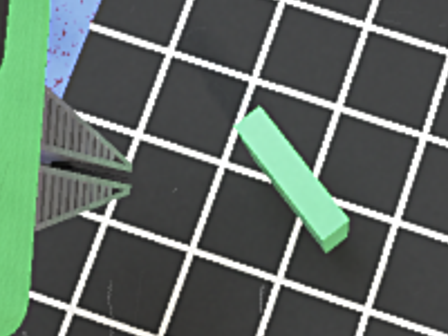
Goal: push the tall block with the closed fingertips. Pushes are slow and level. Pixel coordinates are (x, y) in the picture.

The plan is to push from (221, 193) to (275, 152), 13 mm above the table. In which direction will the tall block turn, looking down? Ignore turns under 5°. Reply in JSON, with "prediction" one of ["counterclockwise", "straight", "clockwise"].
{"prediction": "clockwise"}
